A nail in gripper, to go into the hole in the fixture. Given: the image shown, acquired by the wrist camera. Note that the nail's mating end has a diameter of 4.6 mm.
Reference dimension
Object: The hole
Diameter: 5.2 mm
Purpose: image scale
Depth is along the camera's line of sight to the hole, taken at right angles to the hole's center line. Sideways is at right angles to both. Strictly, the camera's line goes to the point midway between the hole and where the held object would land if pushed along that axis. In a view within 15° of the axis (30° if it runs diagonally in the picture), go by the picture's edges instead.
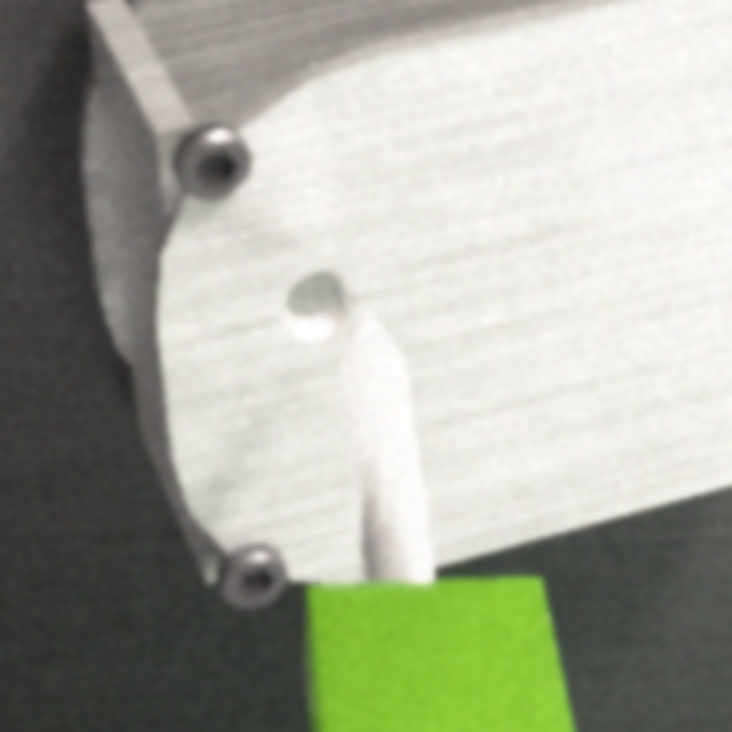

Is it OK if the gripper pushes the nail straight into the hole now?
Not yet. Tilt the nail's back end 14° right and 8° away from the camera, pivoting on its tip. Move the nail 3 mm left and 1 mm away from the camera. Then push it straight in.
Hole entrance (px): (319, 304)
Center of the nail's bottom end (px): (366, 315)
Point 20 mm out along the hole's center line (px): (405, 454)
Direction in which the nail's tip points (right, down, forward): [-0.05, -0.53, 0.84]
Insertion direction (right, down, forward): [-0.32, -0.52, 0.79]
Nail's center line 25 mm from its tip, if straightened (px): (486, 515)
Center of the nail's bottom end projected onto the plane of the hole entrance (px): (341, 274)
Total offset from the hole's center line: 3 mm
